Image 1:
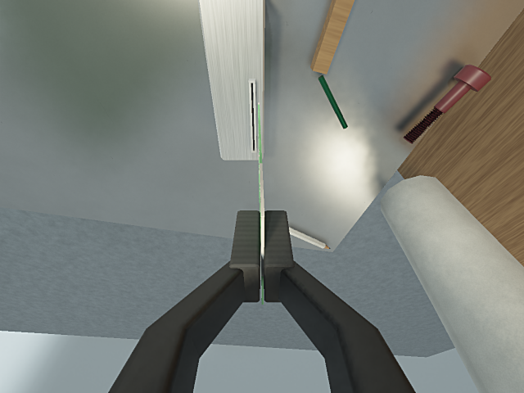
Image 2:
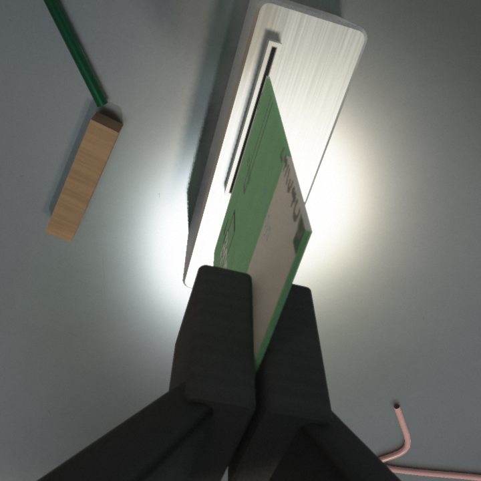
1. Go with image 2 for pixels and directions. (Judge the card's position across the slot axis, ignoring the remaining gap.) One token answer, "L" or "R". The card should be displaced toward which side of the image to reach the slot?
R

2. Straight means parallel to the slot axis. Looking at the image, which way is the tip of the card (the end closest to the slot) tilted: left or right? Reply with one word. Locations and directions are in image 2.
right

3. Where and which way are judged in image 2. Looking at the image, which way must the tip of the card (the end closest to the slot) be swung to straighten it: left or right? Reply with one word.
left

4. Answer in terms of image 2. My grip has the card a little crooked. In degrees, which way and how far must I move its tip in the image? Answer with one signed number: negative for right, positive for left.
2°
